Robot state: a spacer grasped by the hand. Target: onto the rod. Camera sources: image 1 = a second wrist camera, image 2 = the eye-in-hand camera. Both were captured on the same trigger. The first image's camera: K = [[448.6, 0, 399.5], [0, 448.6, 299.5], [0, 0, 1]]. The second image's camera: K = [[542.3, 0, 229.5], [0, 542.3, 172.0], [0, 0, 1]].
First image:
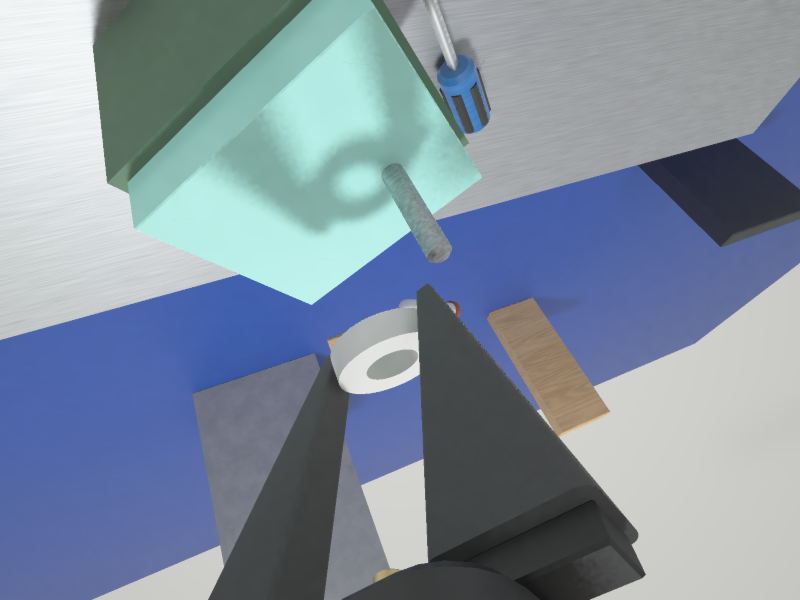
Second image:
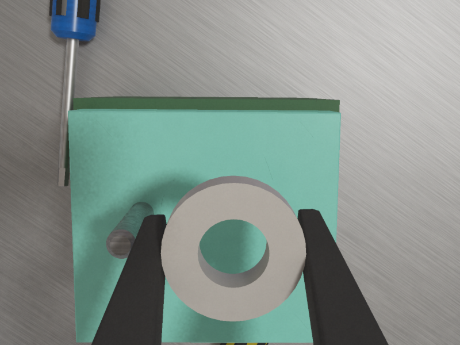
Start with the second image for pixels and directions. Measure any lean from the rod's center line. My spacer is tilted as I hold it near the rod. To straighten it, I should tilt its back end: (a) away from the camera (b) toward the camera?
b
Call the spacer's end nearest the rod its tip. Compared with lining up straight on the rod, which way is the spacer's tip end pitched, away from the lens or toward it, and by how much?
Toward the lens, 2.3°
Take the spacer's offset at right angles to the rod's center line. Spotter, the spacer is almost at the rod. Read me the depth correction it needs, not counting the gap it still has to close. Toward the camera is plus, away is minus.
-13.4 mm
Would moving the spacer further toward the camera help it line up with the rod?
No
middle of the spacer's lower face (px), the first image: [382, 340]
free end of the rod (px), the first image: [441, 256]
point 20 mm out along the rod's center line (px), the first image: [471, 308]
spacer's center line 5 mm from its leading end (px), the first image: [388, 353]
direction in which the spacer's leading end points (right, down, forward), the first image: [-0.37, -0.77, 0.52]
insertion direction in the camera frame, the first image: [-0.39, -0.78, 0.49]
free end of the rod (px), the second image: [120, 245]
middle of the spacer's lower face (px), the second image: [232, 241]
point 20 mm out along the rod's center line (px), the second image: [104, 268]
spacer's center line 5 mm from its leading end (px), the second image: [233, 248]
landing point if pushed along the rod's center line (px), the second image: [232, 231]
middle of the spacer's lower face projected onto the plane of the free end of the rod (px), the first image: [371, 314]
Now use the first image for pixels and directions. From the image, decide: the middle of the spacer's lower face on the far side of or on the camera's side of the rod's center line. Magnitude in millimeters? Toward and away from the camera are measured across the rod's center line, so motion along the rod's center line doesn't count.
far side, 12.5 mm
